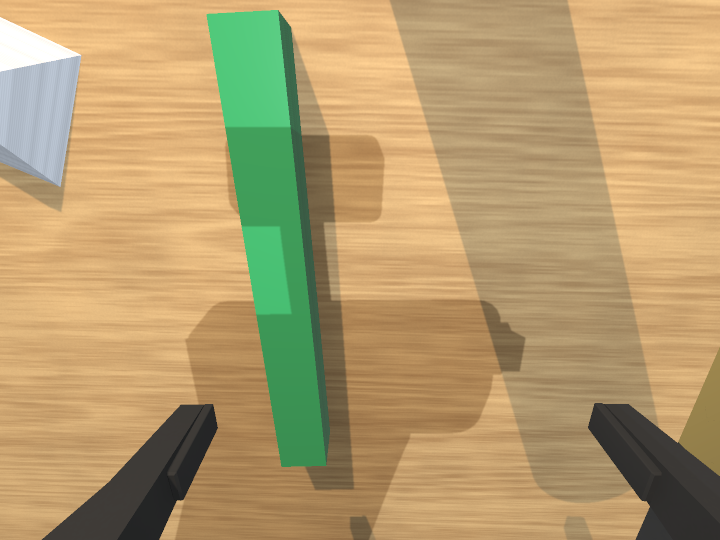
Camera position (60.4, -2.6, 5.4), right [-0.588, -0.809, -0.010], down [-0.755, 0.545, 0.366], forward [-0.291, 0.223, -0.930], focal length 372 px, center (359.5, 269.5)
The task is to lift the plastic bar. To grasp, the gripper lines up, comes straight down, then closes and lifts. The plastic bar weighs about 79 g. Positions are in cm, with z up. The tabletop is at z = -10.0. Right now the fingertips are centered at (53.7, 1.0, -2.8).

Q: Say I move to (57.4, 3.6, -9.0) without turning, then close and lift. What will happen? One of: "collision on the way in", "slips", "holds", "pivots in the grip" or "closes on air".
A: holds

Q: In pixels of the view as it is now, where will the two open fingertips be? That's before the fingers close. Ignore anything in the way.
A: (164, 280) and (410, 278)

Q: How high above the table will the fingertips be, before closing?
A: 1.0 cm

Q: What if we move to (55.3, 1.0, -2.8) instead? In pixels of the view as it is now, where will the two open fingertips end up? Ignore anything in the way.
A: (175, 377) and (565, 376)
